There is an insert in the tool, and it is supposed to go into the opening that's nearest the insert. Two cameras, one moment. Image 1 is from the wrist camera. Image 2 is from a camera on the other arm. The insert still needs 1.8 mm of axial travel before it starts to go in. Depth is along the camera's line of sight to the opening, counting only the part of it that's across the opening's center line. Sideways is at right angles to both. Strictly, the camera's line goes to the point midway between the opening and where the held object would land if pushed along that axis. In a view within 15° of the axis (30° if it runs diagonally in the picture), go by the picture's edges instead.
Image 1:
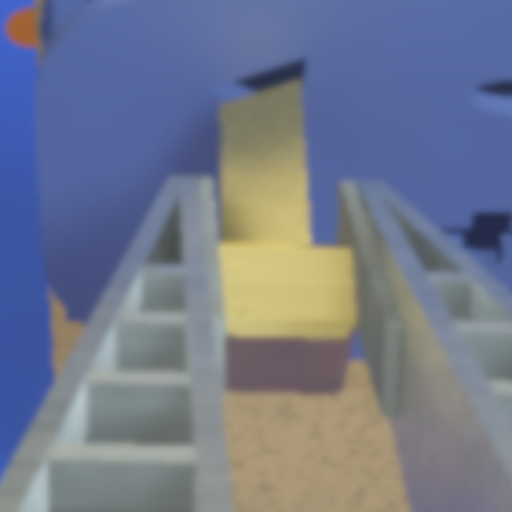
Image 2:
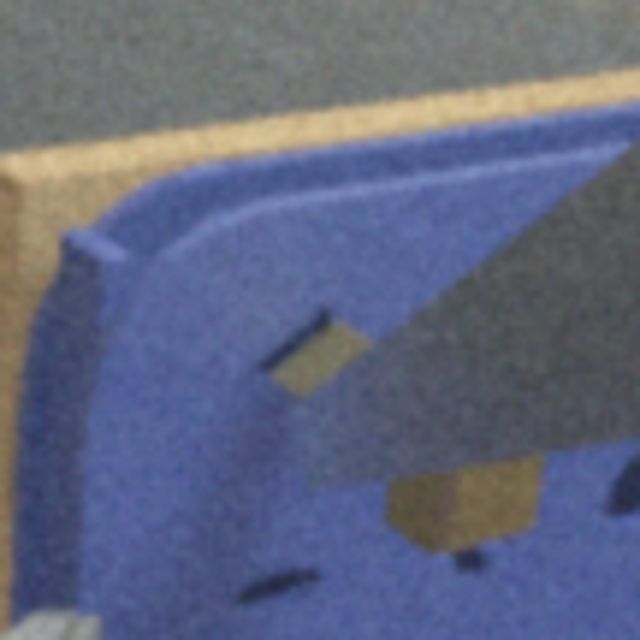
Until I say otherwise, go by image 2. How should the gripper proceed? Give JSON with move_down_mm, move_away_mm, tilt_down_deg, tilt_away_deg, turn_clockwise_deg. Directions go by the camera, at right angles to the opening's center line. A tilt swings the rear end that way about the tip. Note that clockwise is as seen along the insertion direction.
{"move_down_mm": 0.1, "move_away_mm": 0.0, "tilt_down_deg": 0, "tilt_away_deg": 0, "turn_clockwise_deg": 0}
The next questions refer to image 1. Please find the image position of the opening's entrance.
(270,91)
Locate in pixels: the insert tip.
(271,105)
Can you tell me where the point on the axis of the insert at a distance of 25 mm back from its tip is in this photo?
(281,339)
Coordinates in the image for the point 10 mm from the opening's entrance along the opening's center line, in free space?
(274,177)
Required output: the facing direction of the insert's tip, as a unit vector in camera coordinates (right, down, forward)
[0.03, -0.72, 0.69]
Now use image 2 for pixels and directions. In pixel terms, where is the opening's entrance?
(301,359)
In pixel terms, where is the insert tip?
(312,366)
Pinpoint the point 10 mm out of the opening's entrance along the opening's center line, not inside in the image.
(365,401)
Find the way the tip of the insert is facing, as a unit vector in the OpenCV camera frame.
[-0.60, -0.34, 0.72]
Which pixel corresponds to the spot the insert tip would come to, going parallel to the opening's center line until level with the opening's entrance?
(301,359)
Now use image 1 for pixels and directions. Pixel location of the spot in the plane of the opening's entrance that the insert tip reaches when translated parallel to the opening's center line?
(271,91)
